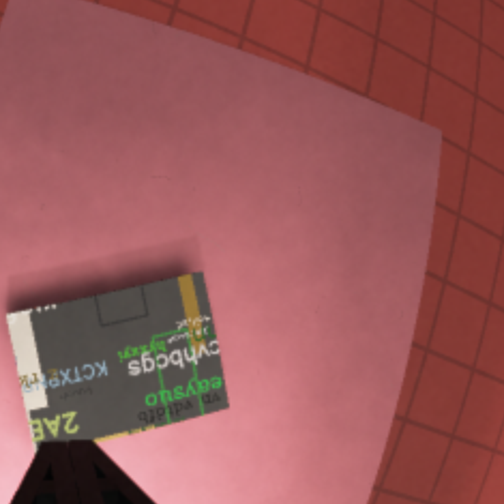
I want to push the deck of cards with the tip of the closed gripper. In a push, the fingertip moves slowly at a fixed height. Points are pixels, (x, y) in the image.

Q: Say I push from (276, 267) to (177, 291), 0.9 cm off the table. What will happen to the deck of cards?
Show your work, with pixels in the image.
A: In the image, it goes mostly left.
The center of mass is at (118, 362).
The push's line passes above the center of mass.
Pushing left, above the center of mass, turns it counterclockwise.
Answer: It slides, and turns counterclockwise by about 10° (seen from above).
